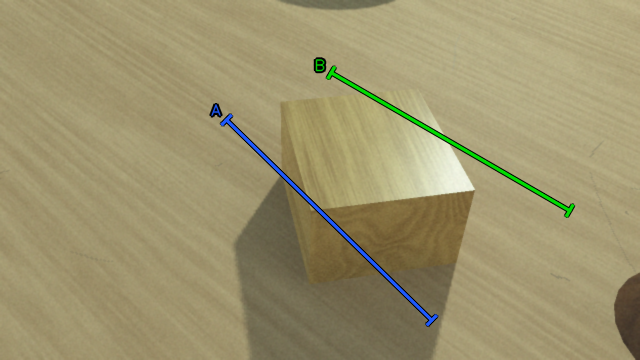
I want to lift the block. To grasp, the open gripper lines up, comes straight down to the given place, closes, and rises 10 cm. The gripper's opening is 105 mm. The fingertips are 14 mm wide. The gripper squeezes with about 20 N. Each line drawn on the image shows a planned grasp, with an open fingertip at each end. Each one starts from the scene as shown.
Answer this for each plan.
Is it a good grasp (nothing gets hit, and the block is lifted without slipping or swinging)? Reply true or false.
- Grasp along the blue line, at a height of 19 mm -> false
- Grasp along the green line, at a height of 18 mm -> false
